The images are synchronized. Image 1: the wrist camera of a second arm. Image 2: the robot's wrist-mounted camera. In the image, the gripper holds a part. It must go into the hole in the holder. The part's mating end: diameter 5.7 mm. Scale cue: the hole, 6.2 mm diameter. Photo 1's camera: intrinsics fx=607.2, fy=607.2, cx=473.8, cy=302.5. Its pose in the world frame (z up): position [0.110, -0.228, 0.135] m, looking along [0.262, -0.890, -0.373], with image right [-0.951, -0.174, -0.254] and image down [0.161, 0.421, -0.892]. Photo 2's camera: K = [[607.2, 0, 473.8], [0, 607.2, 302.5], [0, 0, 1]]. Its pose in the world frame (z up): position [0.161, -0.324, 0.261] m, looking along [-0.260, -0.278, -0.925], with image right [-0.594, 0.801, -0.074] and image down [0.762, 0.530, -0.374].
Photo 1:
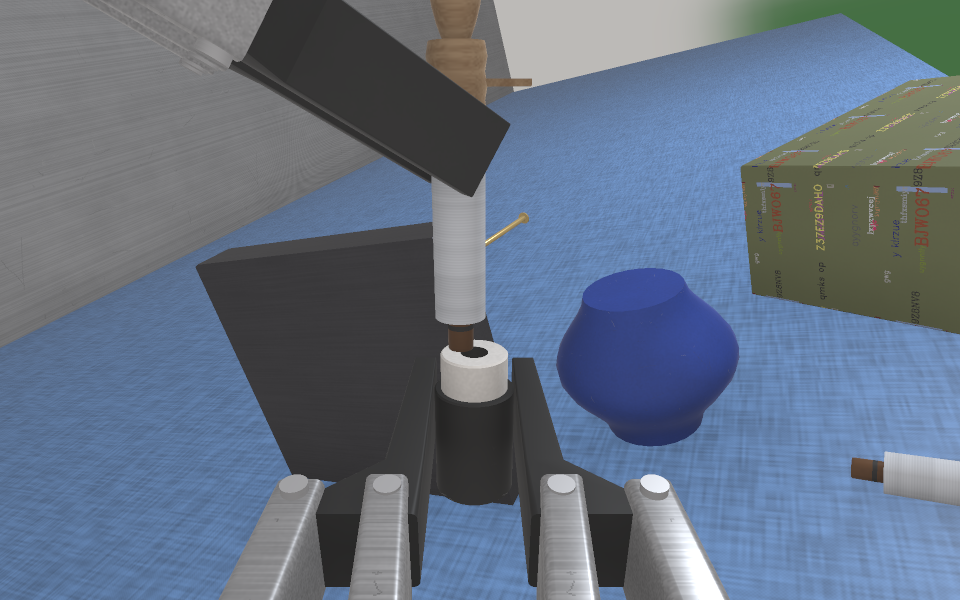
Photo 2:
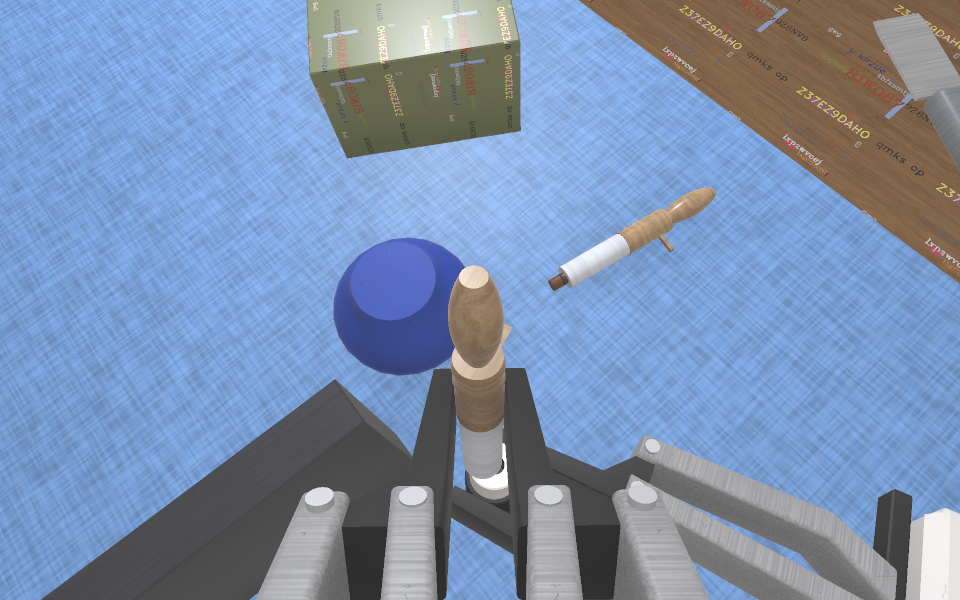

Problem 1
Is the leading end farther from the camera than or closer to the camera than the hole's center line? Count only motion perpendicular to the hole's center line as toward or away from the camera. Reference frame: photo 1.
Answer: Farther
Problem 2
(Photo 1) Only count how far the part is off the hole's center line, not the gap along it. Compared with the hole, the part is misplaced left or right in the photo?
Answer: Left
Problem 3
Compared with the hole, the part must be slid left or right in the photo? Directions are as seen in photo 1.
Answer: Right
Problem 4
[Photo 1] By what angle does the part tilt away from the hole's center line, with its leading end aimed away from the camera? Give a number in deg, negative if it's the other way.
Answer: -1
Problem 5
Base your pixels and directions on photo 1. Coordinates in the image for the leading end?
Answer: (461, 347)
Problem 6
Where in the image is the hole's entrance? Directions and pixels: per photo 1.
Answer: (474, 352)
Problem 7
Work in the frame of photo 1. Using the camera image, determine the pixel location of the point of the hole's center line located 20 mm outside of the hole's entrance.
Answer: (474, 265)
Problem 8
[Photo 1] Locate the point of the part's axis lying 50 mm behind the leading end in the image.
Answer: (457, 114)
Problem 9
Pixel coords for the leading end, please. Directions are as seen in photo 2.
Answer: (483, 470)
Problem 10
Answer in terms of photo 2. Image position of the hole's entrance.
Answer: (494, 464)
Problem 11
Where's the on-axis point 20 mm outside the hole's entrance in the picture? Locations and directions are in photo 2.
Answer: (495, 436)
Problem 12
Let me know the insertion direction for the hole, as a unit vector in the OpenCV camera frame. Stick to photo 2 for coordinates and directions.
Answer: [0.01, 0.60, 0.80]
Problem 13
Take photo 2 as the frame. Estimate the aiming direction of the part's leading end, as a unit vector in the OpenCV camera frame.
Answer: [0.03, 0.60, 0.80]
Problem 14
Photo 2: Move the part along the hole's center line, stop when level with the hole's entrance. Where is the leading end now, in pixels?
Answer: (483, 470)
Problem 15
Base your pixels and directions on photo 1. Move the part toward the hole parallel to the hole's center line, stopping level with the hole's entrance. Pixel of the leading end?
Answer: (461, 348)
